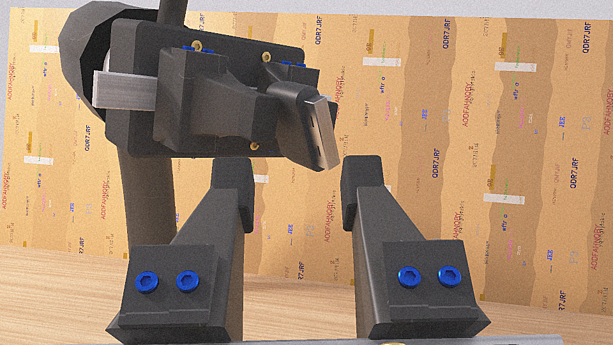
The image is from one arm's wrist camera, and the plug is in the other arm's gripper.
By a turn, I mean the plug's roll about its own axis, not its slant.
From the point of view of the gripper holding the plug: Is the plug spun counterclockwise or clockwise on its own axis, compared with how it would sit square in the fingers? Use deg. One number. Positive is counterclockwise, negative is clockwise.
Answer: -27
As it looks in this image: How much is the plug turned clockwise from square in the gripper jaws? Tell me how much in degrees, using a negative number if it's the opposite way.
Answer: -27
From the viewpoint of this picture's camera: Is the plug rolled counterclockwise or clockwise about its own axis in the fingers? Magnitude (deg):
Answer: 27° counterclockwise
